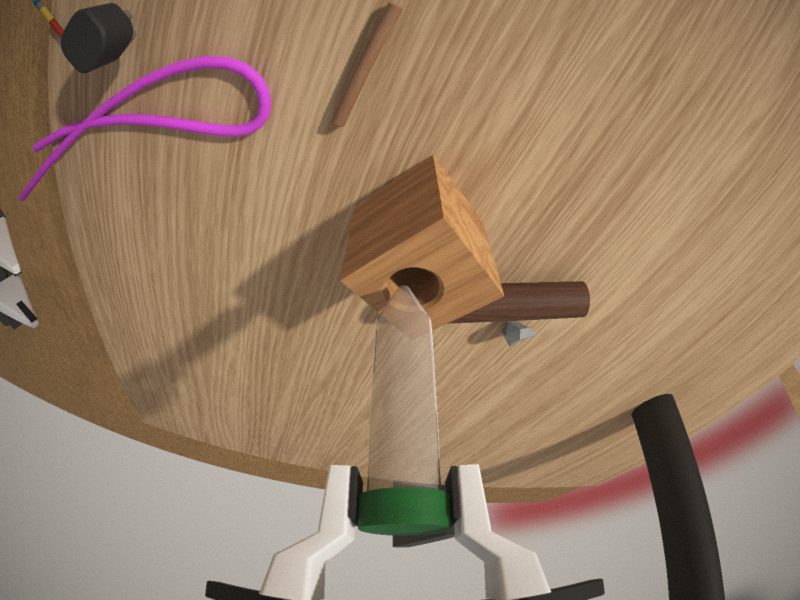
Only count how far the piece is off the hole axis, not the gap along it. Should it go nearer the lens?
No

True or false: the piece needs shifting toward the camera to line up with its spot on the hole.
False

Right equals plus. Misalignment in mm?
-4.7 mm
